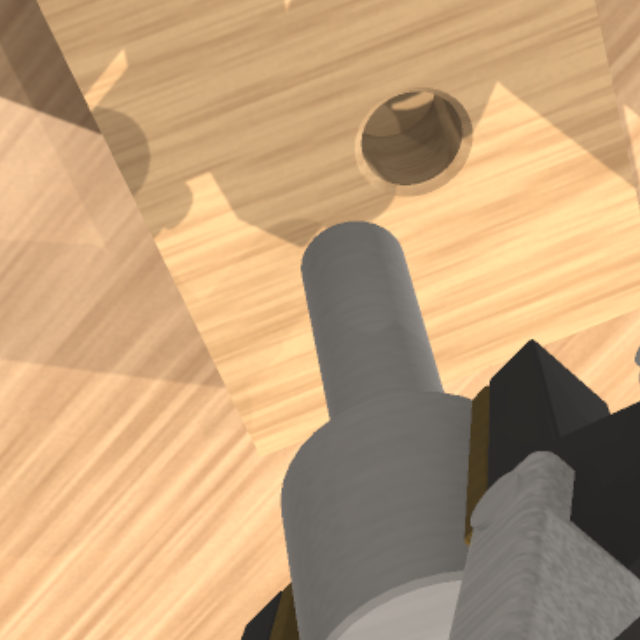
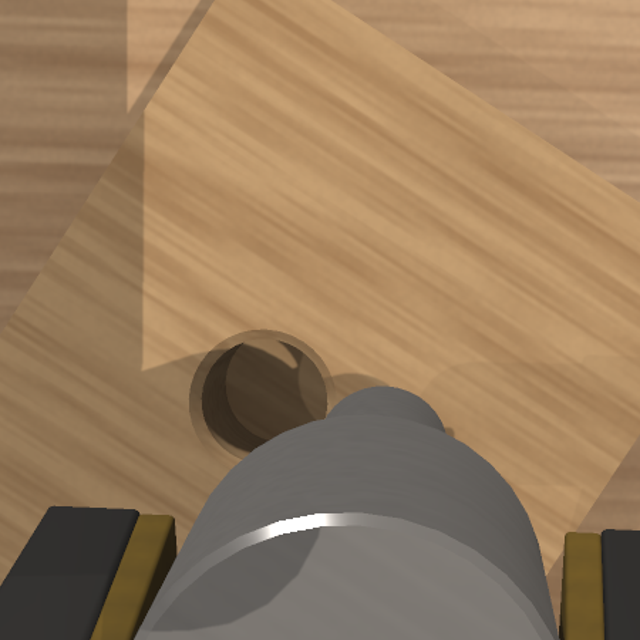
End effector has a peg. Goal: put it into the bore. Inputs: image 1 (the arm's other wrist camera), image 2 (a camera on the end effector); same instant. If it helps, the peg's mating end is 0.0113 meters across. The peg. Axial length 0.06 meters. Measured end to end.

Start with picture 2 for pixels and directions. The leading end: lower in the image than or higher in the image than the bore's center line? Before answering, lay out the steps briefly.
Leading end at [382, 450], bore at [262, 403]
Gap along the axis ≈ 11.5 mm
Pushed straight in, it lands at [393, 429]
Its miss has a component of 26.7 px down in the image
Scale that way ≈ 10.67 px/mm
Offset = 26.7 / 10.67 = 2.5 mm
Final answer: Lower
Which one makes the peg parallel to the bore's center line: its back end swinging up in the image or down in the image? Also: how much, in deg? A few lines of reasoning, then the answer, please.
Leading end at [382, 450]
30 mm back along its center line: [368, 556]
If it were straight, that would be at [341, 527]
The difference has a component of 29.7 px down in the image
At about 14.61 px/mm, that's 29.7 / 14.61 = 2.0 mm
Its back end leans asin(2.0 / 30) = 4° that way, so its leading end points up in the image
Final answer: Up, 4°
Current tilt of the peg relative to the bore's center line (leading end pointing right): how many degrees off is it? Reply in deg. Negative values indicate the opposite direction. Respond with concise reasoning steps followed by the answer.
Leading end at [382, 450]
30 mm back along its center line: [368, 556]
If it were straight, that would be at [341, 527]
The difference has a component of 26.4 px right
At about 14.78 px/mm, that's 26.4 / 14.78 = 1.8 mm
Its back end leans asin(1.8 / 30) = 3° that way, so its leading end points left
Final answer: -3
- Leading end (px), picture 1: [353, 265]
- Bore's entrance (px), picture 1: [414, 143]
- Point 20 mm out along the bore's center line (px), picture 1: [462, 235]
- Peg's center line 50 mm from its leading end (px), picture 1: [431, 589]
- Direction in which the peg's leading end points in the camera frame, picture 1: [-0.21, -0.62, 0.75]
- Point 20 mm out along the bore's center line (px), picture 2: [221, 438]
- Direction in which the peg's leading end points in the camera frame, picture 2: [-0.07, -0.12, 0.99]
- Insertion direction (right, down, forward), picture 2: [-0.01, -0.05, 1.00]
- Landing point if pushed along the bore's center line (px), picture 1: [331, 212]
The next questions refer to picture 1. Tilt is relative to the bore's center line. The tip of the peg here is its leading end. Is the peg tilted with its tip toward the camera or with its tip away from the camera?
It's tilted 2° with its tip away from the camera.
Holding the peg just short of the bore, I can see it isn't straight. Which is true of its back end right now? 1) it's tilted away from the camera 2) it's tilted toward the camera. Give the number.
2
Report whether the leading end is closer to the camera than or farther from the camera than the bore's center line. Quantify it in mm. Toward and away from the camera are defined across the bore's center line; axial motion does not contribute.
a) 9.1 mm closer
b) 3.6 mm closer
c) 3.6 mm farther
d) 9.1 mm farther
c
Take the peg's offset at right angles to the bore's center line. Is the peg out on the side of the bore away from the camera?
Yes
